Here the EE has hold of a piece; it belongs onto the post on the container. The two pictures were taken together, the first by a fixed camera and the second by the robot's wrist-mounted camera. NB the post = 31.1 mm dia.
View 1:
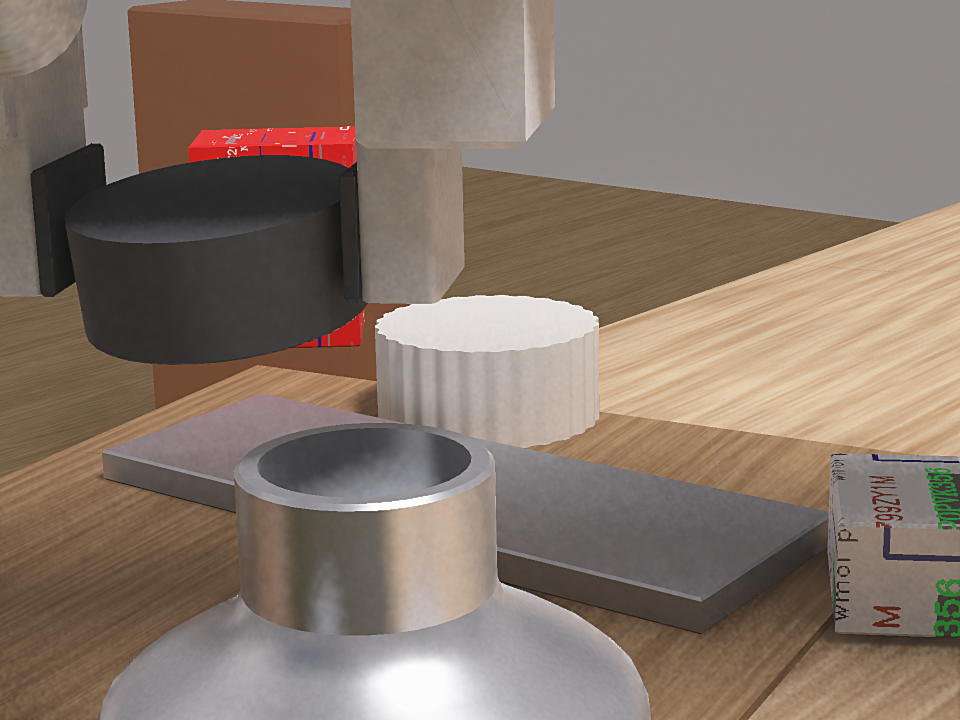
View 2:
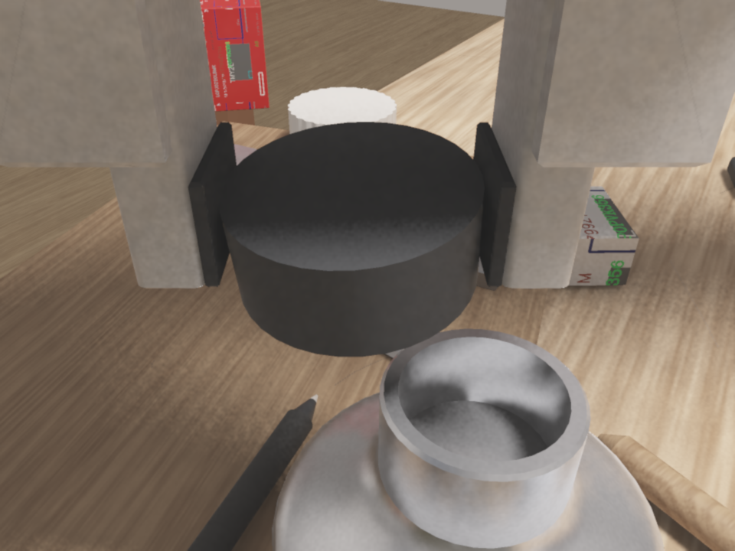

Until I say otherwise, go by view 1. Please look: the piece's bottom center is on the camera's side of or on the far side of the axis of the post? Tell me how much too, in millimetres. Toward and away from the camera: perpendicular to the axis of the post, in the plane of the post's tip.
Far side, 15 mm

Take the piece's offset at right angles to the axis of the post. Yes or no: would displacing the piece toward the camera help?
Yes

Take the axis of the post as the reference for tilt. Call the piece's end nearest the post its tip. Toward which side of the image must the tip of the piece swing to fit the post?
Left

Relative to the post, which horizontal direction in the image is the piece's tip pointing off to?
Right

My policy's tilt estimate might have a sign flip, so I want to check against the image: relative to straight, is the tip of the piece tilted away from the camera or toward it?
The tip is tilted away from the camera.
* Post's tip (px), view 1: [364, 460]
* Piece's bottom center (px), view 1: [229, 311]
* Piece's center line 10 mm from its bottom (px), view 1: [217, 234]
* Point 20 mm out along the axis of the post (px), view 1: [357, 297]
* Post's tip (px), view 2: [483, 392]
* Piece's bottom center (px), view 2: [358, 269]
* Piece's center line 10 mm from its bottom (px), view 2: [353, 214]
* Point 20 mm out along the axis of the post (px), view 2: [499, 283]
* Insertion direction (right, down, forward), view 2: [0.00, 0.82, 0.57]
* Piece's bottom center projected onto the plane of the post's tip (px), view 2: [358, 347]
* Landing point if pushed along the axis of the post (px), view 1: [236, 430]
